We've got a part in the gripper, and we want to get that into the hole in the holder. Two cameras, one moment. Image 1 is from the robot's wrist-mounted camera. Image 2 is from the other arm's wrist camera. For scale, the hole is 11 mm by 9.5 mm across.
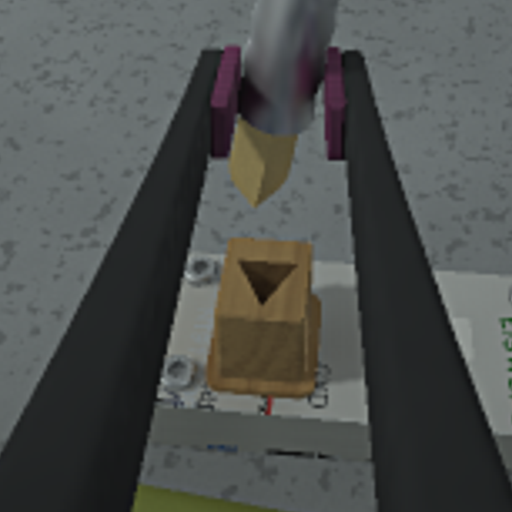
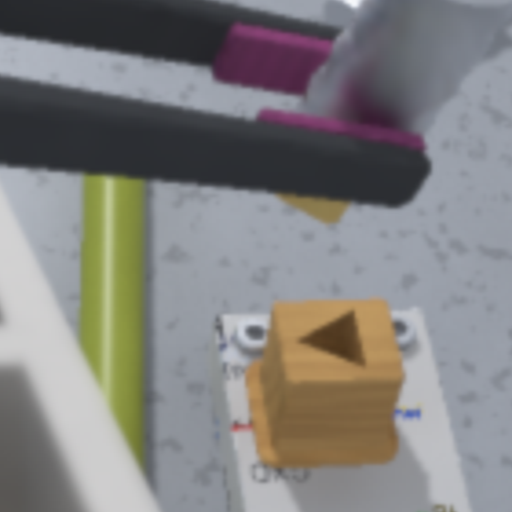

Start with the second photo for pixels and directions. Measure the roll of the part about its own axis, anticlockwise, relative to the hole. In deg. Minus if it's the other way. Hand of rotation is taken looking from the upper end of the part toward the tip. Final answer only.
4.4
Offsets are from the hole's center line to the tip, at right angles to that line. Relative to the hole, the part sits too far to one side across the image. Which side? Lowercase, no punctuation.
left
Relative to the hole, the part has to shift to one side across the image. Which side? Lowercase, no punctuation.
right
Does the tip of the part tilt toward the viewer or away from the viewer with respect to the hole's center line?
Away
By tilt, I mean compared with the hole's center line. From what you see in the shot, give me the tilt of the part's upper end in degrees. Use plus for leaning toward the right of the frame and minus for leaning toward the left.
15.8°
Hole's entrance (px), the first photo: [265, 276]
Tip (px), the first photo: [255, 193]
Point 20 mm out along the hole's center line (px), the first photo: [265, 190]
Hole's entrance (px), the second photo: [338, 339]
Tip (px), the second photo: [305, 199]
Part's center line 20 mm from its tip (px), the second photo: [367, 109]
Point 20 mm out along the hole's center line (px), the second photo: [361, 243]
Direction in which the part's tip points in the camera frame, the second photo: [-0.26, 0.57, 0.78]
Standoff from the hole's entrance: 28 mm
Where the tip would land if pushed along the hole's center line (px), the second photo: [277, 338]
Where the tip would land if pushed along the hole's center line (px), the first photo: [256, 318]
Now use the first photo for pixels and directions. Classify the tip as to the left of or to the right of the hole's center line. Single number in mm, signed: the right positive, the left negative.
-2
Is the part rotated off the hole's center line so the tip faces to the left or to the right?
Left
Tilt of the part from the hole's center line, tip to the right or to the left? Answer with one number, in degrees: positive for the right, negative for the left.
-11.5
